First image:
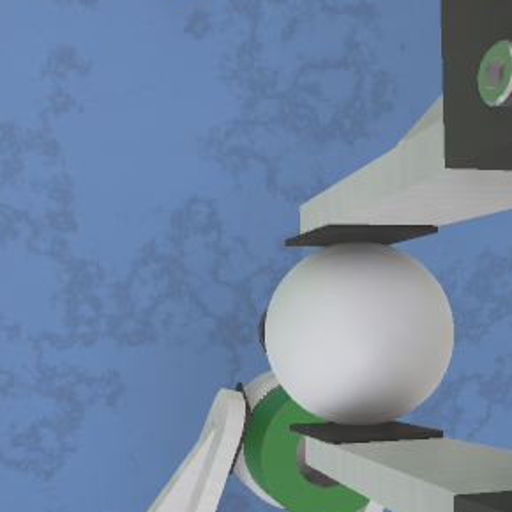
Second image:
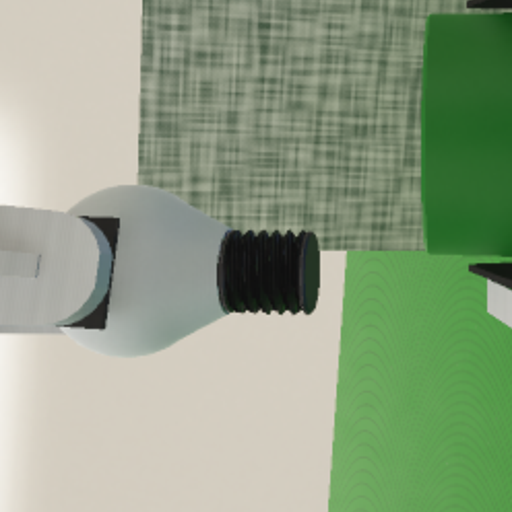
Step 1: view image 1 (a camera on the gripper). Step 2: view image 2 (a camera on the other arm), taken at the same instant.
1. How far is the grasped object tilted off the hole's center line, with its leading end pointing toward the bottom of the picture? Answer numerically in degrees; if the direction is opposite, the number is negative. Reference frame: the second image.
-0.9
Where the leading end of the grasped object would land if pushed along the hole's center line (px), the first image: [261, 326]
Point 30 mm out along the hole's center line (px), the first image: [402, 494]

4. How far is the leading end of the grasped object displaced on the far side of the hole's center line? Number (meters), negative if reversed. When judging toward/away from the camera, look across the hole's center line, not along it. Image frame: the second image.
0.0228
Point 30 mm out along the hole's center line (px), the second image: [170, 131]

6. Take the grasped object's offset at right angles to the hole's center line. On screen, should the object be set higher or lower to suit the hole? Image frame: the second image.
higher

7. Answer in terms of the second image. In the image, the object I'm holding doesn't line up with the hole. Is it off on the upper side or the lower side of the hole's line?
lower
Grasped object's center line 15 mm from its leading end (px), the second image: [209, 270]
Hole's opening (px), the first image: [327, 454]
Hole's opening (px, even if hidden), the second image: [427, 133]
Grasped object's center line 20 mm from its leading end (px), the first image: [337, 332]
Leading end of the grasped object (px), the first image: [290, 330]

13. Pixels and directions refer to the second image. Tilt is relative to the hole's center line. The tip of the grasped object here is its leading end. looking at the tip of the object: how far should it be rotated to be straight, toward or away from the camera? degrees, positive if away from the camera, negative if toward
+1.6°

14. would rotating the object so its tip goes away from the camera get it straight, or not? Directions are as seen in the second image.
yes
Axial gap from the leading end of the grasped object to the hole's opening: 0.0166 m
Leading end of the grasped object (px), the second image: [312, 272]
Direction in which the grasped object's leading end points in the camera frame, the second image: [0.99, -0.01, -0.16]
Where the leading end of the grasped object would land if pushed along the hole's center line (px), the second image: [432, 276]
